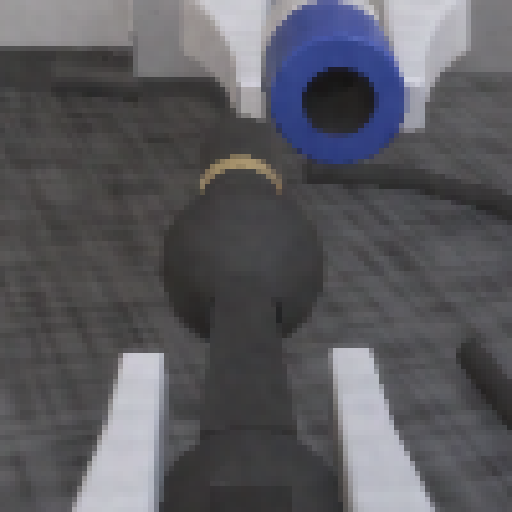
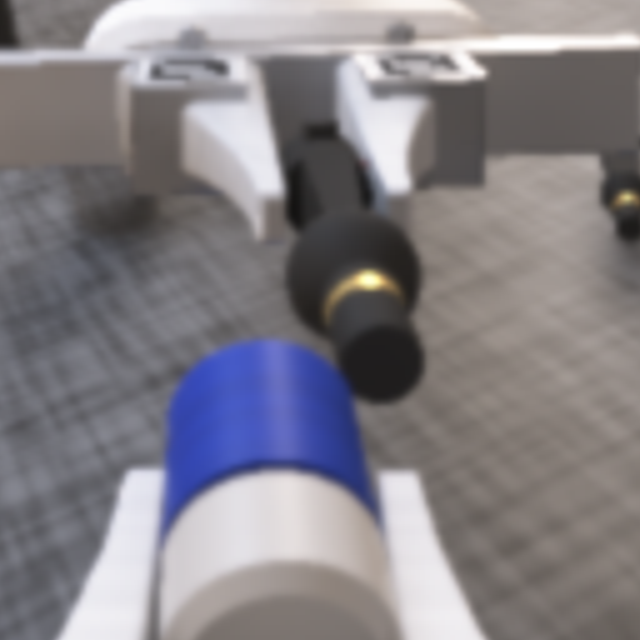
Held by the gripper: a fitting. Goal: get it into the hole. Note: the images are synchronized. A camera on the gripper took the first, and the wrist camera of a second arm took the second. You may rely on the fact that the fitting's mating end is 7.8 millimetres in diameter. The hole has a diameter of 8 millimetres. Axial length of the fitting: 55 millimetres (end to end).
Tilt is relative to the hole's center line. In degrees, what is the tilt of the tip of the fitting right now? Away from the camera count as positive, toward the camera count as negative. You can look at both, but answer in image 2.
-8°
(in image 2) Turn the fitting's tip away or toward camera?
away
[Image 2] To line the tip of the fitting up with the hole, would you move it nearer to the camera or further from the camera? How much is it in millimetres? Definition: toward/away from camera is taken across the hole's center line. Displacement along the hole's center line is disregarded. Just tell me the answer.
3.1 mm nearer
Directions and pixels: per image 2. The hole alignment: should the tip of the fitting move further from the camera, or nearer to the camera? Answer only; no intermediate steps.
nearer
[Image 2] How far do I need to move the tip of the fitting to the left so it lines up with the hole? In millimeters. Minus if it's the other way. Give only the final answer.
+10.7
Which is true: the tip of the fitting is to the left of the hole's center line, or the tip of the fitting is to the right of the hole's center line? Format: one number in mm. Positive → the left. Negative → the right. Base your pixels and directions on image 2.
-10.7
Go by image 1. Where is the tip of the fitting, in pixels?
[238, 146]
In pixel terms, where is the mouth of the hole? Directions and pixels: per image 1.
[339, 101]
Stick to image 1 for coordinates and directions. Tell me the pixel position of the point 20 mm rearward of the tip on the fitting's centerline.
[242, 268]
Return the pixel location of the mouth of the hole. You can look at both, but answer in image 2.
[261, 418]
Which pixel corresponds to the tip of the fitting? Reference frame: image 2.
[382, 365]
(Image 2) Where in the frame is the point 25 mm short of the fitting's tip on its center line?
[346, 256]
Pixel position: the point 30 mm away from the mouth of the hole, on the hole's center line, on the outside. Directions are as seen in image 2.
[246, 233]
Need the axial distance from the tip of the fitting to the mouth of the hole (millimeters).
8.5
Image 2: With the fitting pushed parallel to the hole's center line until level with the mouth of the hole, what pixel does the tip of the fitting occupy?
[398, 428]
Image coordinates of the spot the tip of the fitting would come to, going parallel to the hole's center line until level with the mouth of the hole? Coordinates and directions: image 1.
[237, 116]
